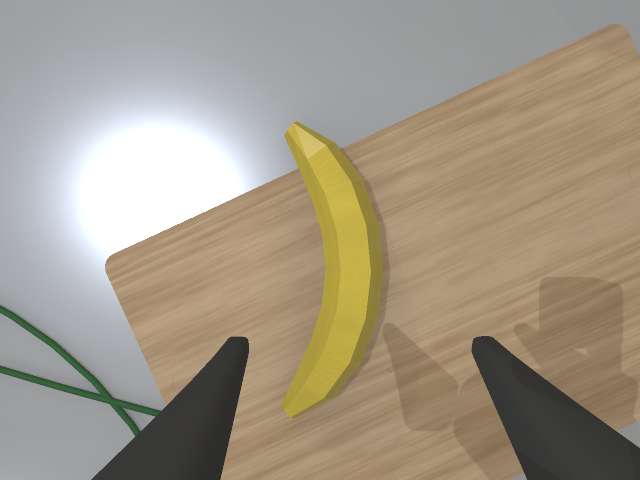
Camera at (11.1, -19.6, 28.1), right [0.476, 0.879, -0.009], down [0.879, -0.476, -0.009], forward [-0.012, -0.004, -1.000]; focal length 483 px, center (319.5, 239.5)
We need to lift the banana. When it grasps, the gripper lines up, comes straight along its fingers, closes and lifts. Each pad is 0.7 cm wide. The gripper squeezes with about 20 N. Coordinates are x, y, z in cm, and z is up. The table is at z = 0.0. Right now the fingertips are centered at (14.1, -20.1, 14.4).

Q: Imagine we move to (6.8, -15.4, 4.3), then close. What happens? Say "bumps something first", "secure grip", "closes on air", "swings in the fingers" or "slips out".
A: closes on air

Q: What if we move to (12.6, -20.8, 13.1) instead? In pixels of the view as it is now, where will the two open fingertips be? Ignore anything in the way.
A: (211, 306) and (414, 306)

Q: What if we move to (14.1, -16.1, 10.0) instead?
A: (359, 271) and (528, 270)

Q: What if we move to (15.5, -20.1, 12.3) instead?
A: (279, 369) and (472, 369)

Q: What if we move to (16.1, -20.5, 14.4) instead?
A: (270, 415) and (493, 415)

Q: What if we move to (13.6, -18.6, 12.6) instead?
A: (291, 298) and (488, 298)

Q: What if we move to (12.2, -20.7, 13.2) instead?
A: (208, 293) and (412, 292)

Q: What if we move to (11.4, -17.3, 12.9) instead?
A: (294, 220) and (495, 219)
